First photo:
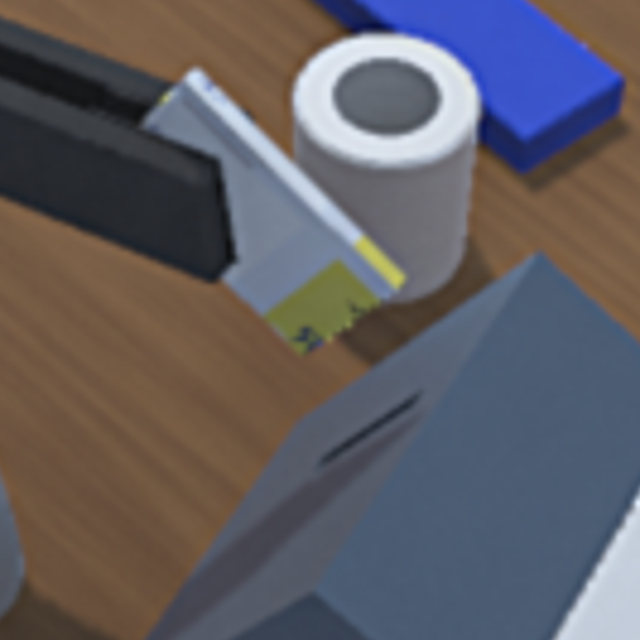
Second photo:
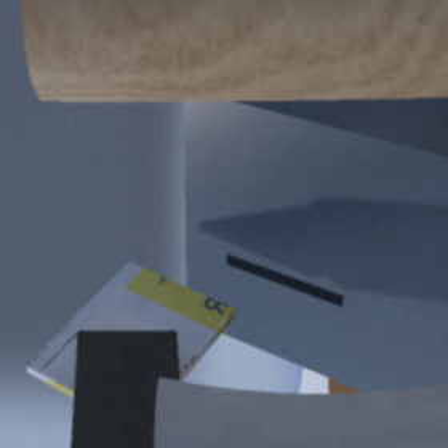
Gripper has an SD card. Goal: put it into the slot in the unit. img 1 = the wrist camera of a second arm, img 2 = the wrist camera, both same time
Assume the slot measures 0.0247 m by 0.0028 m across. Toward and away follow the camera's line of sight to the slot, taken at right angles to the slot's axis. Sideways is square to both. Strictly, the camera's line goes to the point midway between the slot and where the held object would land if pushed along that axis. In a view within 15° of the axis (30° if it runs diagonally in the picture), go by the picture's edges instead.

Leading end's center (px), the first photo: [353, 318]
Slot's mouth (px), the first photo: [365, 432]
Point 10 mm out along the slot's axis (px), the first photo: [302, 377]
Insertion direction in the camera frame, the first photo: [0.74, 0.64, 0.20]
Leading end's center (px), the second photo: [181, 288]
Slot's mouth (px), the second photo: [282, 279]
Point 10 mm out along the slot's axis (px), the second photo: [256, 308]
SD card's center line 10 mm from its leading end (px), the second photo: [151, 320]
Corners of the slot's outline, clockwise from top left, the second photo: [226, 253], [344, 295], [342, 307], [226, 264]
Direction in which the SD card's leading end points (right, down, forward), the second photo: [0.59, -0.61, 0.52]
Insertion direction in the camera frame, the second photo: [0.60, -0.56, 0.57]
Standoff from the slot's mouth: 11.9 mm
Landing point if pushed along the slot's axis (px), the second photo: [214, 255]
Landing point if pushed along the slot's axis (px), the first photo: [431, 388]
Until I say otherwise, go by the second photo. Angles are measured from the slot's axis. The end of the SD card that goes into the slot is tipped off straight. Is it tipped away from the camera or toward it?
toward
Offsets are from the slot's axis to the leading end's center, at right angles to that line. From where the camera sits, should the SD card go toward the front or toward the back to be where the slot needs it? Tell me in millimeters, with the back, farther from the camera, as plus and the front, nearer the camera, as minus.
-8.1 mm
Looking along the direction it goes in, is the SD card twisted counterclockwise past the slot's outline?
No.
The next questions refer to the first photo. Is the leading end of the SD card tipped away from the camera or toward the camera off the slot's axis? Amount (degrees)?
Toward, 2°
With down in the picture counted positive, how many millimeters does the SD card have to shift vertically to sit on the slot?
8.9 mm
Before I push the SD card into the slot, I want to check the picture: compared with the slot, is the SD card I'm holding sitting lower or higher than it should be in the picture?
higher
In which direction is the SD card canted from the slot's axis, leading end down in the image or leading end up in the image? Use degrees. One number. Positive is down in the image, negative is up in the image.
3
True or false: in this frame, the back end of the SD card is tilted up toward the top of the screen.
True
